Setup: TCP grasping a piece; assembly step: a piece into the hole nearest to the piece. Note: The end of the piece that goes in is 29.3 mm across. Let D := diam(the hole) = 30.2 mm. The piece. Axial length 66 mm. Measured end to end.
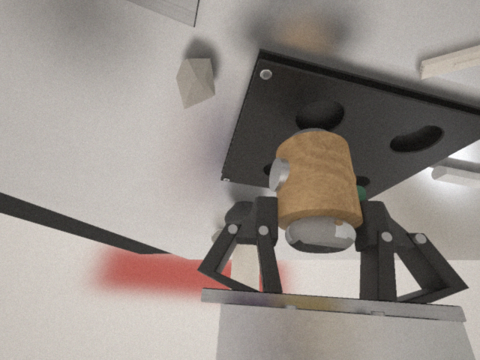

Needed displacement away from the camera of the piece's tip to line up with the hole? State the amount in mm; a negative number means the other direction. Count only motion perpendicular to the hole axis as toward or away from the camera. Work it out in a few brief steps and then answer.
Tip at [309, 143], hole at [319, 119]
Gap along the axis ≈ 16.1 mm
Pushed straight in, it lands at [307, 123]
Its miss has a component of 2.2 px farther from the camera
Scale that way ≈ 1.03 px/mm
Offset = 2.2 / 1.03 = 2.1 mm
Answer: -2.1
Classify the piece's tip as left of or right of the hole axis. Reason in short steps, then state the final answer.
Tip at [309, 143], hole at [319, 119]
Gap along the axis ≈ 16.1 mm
Pushed straight in, it lands at [307, 123]
Its miss has a component of 11.9 px left
Scale that way ≈ 1.6 px/mm
Offset = 11.9 / 1.6 = 7.4 mm
Answer: Left
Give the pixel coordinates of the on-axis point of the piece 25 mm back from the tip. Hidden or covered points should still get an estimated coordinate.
[313, 177]
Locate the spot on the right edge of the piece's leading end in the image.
[333, 139]
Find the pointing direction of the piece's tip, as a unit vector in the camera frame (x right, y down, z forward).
[0.07, -0.88, 0.48]
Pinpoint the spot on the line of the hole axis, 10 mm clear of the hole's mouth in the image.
[320, 131]
